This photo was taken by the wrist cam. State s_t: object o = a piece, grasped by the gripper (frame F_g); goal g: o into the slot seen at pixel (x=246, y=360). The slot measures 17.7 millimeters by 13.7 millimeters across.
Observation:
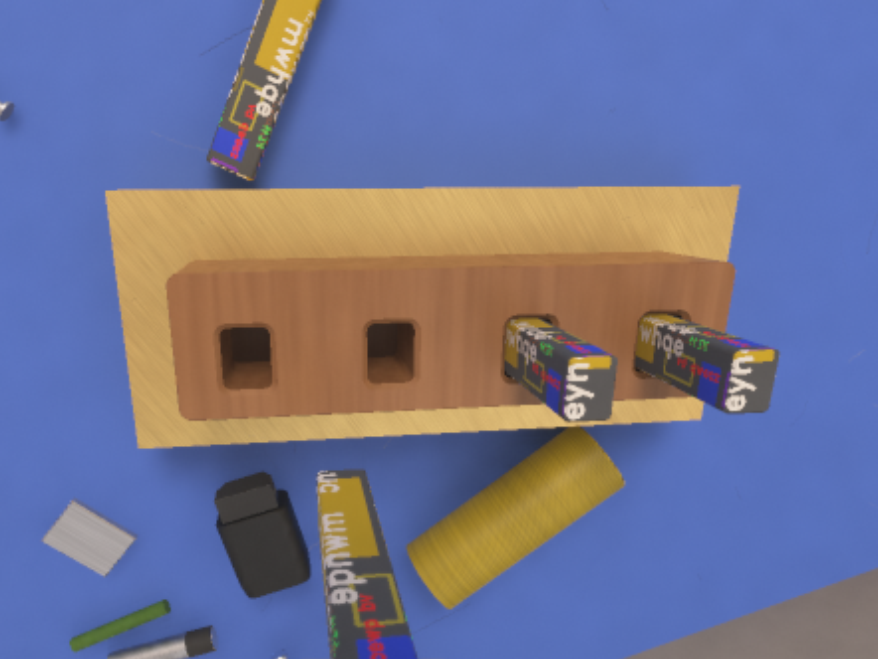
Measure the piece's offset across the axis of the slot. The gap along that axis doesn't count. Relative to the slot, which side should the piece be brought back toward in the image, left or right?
Left
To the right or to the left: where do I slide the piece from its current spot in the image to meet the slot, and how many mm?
To the left, 24 mm
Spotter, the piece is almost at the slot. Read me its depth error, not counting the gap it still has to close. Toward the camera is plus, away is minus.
-26 mm
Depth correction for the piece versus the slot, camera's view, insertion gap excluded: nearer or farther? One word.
nearer
